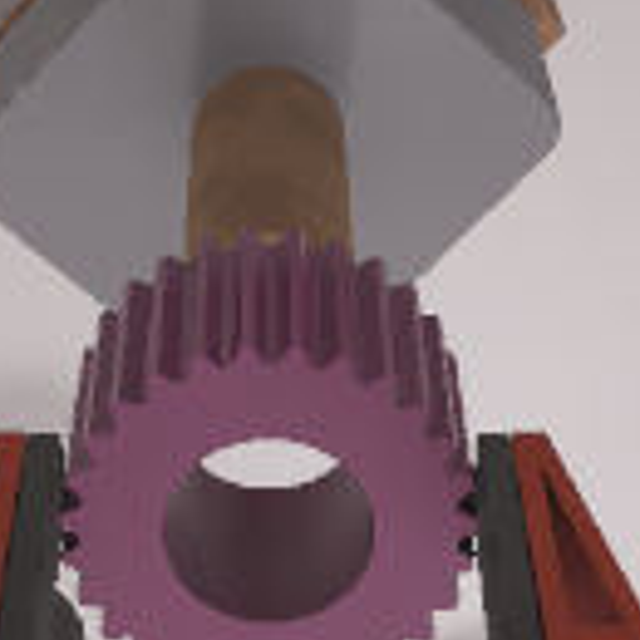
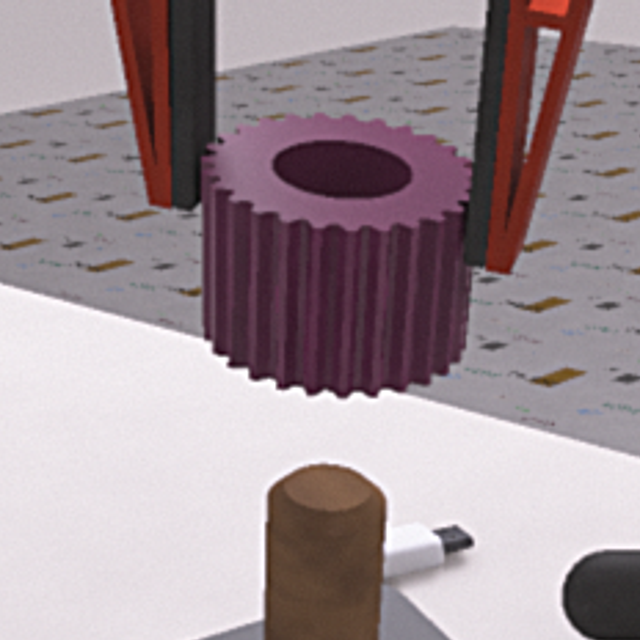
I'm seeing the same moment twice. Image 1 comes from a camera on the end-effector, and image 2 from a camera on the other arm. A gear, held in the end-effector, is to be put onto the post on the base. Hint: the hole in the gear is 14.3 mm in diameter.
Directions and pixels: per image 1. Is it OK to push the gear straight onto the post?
Yes. It's lined up and straight, so push it straight on.
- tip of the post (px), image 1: (268, 289)
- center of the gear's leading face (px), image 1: (269, 403)
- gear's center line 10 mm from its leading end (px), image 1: (269, 470)
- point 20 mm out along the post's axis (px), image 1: (269, 407)
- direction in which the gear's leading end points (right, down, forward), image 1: [0.00, -0.50, 0.87]
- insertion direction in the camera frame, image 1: [0.00, -0.50, 0.87]
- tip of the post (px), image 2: (328, 486)
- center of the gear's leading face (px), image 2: (334, 332)
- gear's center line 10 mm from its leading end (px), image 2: (338, 246)
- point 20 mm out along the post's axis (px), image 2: (334, 329)
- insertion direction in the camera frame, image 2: [-0.11, 0.77, 0.63]
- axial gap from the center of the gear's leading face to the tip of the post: 20 mm
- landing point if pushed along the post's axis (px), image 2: (328, 487)
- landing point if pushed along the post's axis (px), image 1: (268, 287)
